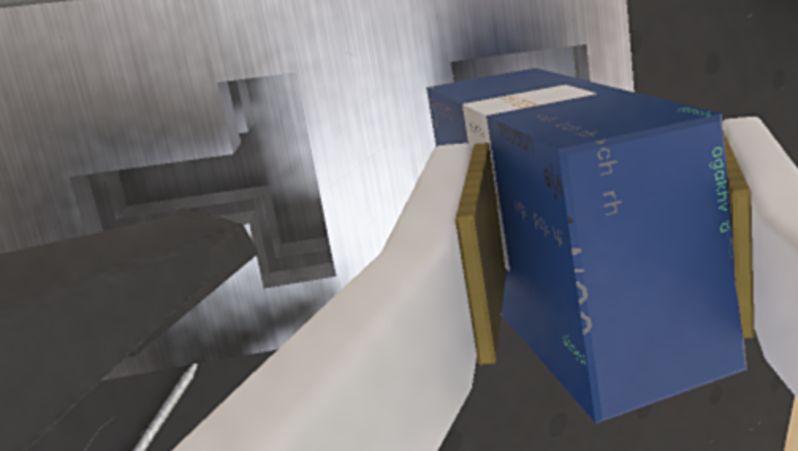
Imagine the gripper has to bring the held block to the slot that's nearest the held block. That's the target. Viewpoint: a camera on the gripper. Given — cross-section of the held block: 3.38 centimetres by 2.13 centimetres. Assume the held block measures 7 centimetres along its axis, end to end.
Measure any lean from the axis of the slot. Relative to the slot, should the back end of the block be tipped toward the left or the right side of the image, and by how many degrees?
Toward the left side, 14 degrees
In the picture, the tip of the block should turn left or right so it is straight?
right
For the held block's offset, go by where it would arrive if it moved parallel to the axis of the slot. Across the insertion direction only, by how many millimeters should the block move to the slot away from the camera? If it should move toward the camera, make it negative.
+2.5 mm
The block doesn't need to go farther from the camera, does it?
Yes, it does.
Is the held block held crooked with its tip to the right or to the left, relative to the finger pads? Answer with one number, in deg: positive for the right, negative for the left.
-22
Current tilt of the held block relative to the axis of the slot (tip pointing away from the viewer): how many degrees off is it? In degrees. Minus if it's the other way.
4
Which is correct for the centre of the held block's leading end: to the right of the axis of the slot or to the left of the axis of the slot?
Left
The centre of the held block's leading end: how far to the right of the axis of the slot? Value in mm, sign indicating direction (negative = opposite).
-7.8
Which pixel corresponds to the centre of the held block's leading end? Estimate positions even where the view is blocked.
(494, 163)
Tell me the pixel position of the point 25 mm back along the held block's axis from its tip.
(537, 190)
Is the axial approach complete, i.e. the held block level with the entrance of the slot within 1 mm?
No
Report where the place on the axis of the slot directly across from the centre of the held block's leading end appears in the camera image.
(536, 163)
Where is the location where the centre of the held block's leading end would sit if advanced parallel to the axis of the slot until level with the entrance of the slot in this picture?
(490, 146)
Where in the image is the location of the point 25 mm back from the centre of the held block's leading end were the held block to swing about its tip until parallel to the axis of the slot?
(504, 212)
